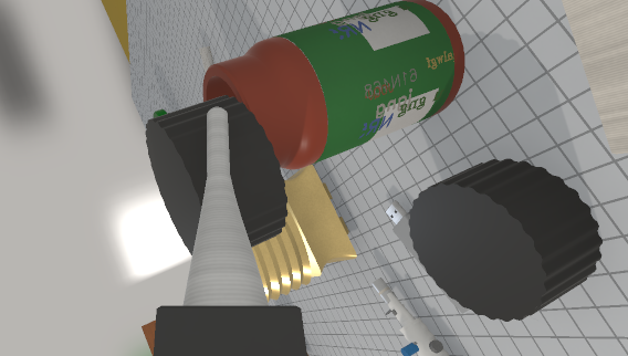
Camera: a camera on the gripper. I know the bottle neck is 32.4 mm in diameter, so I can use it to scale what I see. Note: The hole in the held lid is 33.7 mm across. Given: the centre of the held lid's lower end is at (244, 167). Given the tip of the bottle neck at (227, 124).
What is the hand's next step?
Move the held lid 12.6 mm toward the top of the picture and 3.6 mm away from the viewer. Then push it straight on.

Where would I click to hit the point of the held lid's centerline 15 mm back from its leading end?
(193, 187)

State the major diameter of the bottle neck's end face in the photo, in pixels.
115

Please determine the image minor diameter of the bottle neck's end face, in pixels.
41

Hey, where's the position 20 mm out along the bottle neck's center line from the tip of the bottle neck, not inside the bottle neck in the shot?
(158, 147)

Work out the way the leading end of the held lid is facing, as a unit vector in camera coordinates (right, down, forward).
[0.88, -0.35, 0.31]

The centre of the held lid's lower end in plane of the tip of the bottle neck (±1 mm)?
Yes

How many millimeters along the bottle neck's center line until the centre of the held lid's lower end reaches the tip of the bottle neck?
0.8 mm

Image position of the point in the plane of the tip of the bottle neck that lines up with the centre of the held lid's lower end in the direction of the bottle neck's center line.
(247, 166)

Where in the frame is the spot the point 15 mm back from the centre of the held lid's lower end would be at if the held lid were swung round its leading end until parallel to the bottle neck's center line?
(193, 187)

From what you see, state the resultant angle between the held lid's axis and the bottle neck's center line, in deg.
2
